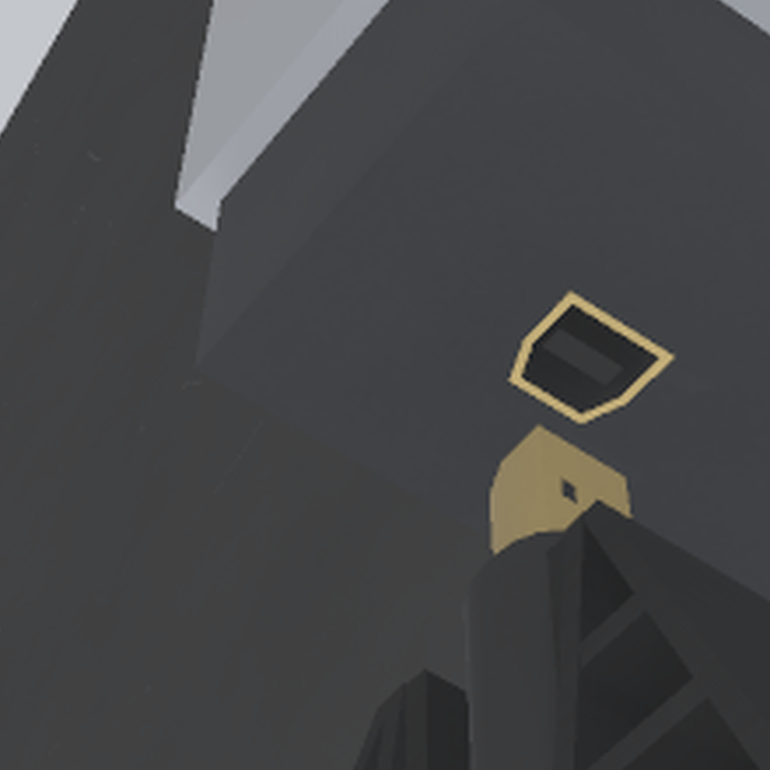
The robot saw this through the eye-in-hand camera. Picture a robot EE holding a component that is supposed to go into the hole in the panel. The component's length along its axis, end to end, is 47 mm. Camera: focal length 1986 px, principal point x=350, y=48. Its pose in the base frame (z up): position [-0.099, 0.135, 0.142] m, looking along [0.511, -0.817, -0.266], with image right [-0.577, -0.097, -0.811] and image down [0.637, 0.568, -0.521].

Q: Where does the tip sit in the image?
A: x=550, y=480
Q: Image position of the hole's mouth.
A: x=583, y=363
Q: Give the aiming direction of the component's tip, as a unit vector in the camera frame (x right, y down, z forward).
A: [0.02, -0.48, 0.88]
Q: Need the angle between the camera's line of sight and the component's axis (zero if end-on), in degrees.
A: 41 deg
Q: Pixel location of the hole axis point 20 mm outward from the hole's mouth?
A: x=604, y=548
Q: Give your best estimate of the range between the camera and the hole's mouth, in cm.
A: 15.6 cm
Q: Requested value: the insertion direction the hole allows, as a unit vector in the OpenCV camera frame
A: [0.03, -0.49, 0.87]
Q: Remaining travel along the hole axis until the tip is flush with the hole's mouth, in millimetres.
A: 10.6 mm
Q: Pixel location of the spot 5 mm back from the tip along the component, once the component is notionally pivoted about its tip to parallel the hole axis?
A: x=554, y=528
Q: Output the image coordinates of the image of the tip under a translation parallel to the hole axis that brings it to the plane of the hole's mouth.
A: x=542, y=387
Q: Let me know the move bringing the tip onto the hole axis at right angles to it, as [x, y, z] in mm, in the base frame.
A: [-3.7, -0.4, -1.1]
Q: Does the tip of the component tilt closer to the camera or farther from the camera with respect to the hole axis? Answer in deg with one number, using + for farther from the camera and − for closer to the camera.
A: 1
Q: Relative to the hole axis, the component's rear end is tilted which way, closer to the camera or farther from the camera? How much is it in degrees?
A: Closer, 1 deg
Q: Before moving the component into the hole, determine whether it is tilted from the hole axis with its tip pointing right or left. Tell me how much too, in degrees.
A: Left, 1 deg
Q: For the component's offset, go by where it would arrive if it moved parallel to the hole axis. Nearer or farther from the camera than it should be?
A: farther
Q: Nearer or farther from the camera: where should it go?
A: nearer
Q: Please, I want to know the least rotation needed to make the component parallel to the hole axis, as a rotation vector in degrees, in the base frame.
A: [0, 0, -1]
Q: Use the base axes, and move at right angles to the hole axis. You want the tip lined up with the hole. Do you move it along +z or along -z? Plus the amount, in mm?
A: -z, 1.1 mm
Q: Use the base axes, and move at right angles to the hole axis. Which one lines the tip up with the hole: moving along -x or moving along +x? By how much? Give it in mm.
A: -x, 3.7 mm
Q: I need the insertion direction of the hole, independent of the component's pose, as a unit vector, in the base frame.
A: [0.12, -0.99, 0.00]
